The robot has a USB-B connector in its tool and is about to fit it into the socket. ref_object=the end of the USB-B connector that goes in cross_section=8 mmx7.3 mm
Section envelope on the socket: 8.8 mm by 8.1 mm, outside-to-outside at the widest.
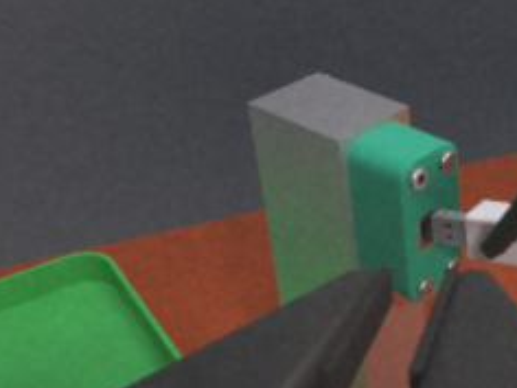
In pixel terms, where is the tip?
(438, 223)
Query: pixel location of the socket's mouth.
(430, 228)
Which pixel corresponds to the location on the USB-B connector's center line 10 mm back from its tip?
(469, 228)
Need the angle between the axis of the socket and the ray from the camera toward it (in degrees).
54
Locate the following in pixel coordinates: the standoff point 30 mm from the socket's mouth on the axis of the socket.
(514, 267)
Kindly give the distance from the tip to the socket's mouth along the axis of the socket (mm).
1.3
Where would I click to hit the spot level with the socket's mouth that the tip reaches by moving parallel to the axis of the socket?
(434, 222)
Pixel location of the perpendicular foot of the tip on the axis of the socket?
(434, 230)
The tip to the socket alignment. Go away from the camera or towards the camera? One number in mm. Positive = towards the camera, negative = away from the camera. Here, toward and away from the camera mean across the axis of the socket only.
0.5
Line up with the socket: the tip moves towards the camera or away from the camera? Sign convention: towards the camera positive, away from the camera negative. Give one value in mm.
0.5
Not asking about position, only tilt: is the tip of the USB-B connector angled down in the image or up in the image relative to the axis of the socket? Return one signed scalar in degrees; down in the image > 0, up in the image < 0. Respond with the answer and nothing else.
14
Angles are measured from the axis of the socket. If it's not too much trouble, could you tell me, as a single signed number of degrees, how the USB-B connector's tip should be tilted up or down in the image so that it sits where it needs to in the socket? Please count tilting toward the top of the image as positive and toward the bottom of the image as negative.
+14°
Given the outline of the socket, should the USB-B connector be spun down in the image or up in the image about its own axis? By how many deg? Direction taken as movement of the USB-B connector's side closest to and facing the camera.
Can't tell exactly from this view: probably between 21 degrees up and 10 degrees down. A closer look or another angle would help.
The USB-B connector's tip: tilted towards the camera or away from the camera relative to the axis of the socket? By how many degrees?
5 degrees towards
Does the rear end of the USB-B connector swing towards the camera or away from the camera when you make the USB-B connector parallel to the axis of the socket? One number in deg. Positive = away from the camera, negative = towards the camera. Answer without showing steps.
-5
